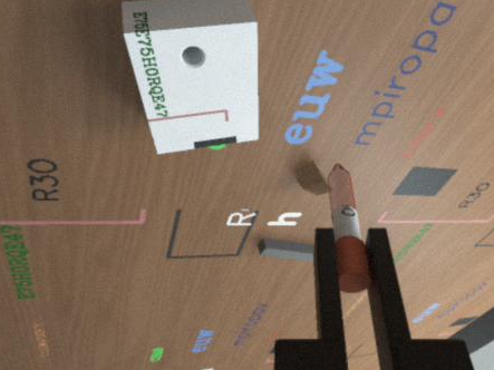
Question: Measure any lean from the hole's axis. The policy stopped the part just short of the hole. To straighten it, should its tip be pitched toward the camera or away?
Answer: Its tip should be pitched toward the camera.
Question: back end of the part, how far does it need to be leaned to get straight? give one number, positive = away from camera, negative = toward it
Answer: +13.2°
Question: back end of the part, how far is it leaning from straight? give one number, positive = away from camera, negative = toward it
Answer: -13.2°
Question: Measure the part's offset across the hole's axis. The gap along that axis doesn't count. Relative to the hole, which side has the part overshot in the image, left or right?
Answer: Right
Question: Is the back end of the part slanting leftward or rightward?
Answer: It slants leftward.
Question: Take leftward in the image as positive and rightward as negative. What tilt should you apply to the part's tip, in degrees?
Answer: 12.7°
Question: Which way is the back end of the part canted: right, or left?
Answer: It's canted left.
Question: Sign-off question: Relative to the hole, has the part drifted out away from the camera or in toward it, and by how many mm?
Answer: Out away from the camera, 12.2 mm
